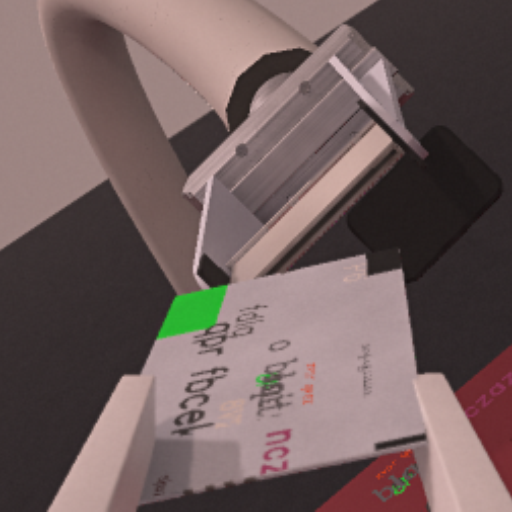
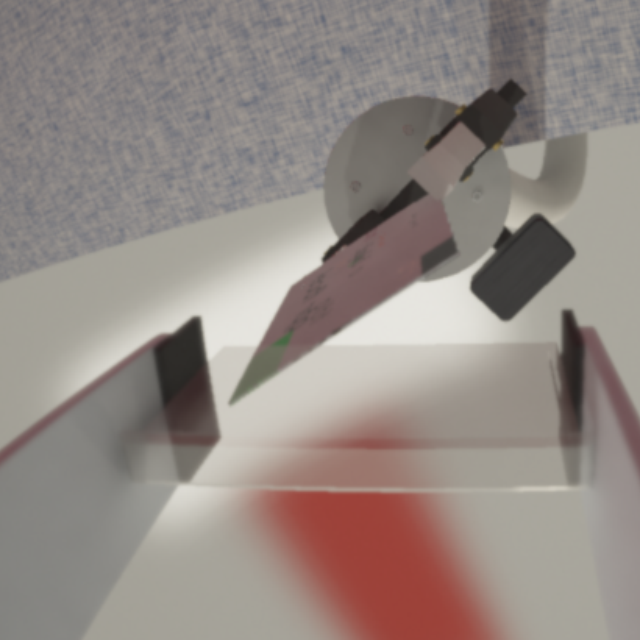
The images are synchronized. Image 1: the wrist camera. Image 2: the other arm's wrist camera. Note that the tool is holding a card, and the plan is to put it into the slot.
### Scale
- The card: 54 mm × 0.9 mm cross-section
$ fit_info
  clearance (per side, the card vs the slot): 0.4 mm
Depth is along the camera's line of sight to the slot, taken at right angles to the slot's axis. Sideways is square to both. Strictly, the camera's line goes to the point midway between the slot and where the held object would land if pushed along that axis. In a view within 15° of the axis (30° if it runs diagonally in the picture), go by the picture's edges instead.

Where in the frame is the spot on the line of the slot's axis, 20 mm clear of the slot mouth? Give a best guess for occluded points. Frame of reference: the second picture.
(399, 319)

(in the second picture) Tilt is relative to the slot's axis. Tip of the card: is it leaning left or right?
Right.

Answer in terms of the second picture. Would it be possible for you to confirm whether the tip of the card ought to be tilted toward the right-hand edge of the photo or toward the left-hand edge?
It ought to be tilted toward the left-hand edge.

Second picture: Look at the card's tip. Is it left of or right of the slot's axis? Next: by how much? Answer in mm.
9.4 mm left

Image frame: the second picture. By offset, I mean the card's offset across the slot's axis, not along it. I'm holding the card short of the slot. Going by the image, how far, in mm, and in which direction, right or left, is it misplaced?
9.4 mm, left

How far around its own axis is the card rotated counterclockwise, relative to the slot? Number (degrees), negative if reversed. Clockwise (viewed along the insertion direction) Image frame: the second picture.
-31

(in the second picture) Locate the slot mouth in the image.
(385, 355)

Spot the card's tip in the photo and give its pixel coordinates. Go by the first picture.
(286, 273)

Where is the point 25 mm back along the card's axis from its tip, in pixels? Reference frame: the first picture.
(279, 316)

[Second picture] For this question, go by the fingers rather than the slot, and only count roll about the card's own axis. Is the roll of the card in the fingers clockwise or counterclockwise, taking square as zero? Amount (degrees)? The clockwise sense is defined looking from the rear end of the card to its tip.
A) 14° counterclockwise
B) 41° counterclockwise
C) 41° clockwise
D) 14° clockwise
A

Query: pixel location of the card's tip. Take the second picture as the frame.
(337, 332)

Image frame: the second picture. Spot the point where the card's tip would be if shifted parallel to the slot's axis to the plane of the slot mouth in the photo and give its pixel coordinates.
(323, 355)

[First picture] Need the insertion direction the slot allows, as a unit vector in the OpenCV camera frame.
[-0.03, -0.03, 1.00]

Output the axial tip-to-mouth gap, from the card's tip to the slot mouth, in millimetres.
11.7

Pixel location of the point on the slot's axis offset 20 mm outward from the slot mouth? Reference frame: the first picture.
(320, 249)

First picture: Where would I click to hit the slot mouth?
(316, 229)

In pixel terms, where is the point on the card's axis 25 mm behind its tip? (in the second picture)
(347, 294)

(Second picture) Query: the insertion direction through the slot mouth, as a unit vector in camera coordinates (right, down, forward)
[0.02, 0.32, -0.95]

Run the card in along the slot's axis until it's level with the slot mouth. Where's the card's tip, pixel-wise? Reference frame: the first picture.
(286, 260)

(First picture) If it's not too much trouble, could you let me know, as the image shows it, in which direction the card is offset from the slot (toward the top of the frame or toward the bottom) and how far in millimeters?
Toward the bottom of the frame, 7.7 mm

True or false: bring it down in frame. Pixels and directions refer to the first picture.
False

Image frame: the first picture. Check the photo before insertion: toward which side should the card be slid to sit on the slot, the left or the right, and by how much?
The right, 7.4 mm

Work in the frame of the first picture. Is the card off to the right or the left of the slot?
It's off to the left.
